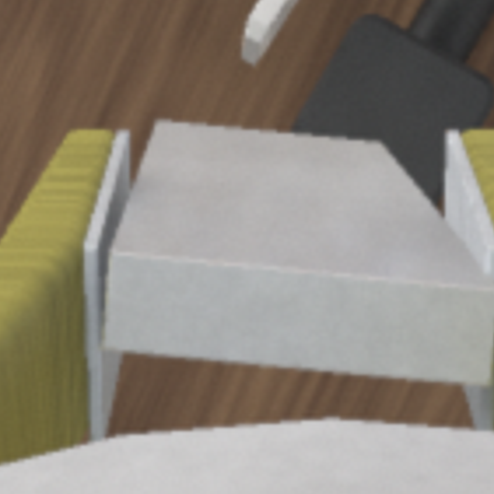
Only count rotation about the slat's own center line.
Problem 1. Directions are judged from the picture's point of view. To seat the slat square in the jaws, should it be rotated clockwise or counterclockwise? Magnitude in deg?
6° counterclockwise
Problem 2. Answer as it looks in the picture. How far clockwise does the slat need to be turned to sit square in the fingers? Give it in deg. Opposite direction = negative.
-6
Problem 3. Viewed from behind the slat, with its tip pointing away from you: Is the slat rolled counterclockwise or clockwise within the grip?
Clockwise
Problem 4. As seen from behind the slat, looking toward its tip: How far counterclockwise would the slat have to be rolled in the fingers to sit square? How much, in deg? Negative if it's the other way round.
6
